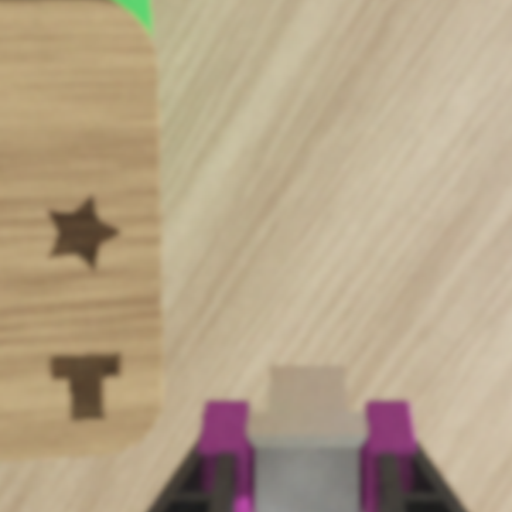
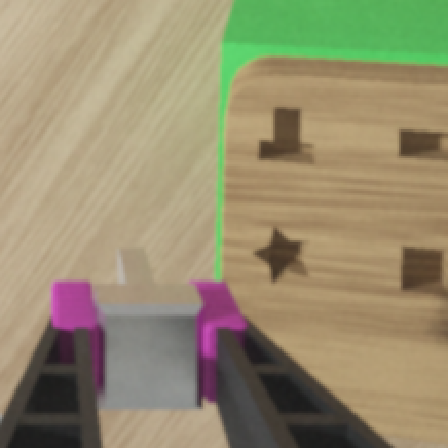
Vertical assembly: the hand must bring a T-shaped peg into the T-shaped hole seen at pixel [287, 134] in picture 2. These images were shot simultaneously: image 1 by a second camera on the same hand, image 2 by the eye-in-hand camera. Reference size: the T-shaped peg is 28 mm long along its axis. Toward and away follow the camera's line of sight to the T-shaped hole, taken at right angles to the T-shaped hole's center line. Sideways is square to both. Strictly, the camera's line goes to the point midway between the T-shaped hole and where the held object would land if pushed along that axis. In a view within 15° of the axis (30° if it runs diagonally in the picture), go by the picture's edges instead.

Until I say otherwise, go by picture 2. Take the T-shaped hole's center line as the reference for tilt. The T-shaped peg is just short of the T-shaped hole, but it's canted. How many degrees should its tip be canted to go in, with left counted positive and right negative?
-12.7°

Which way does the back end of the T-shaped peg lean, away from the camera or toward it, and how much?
Toward the camera, 4.3 degrees.

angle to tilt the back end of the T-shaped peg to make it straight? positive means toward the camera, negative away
-4.3°

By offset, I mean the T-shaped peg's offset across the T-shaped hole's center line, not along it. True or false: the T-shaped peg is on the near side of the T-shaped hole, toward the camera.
False

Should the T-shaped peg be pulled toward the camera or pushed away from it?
pulled

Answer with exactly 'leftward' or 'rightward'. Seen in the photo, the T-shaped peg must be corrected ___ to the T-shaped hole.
rightward

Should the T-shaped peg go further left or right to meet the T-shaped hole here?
right
